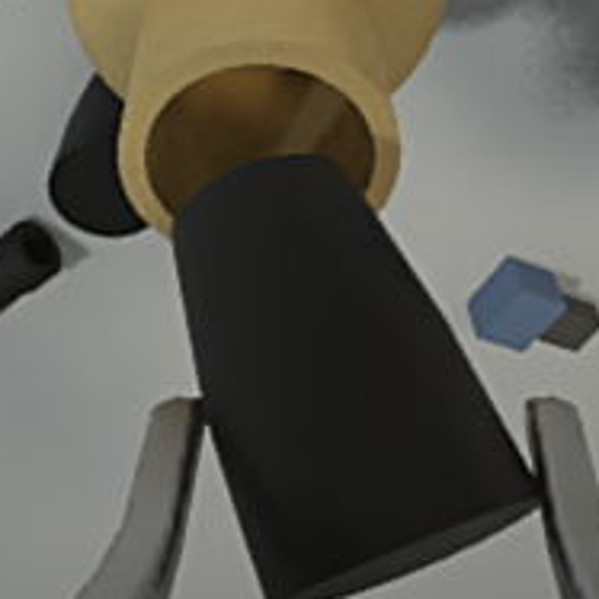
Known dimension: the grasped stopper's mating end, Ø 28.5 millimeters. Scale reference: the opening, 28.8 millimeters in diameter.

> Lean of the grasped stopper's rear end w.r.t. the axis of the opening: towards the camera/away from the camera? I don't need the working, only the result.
Away
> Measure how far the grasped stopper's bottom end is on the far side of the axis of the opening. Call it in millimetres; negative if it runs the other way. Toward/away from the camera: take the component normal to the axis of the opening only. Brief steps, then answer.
Leading end at (262, 212), opening at (260, 163)
Gap along the axis ≈ 6.2 mm
Pushed straight in, it lands at (261, 180)
Its miss has a component of 16.6 px away from the camera
Scale that way ≈ 6.36 px/mm
Offset = 16.6 / 6.36 = 2.6 mm
Final answer: 2.6
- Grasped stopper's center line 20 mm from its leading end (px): (322, 359)
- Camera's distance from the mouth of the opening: 11.5 cm
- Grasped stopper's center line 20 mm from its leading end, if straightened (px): (267, 335)
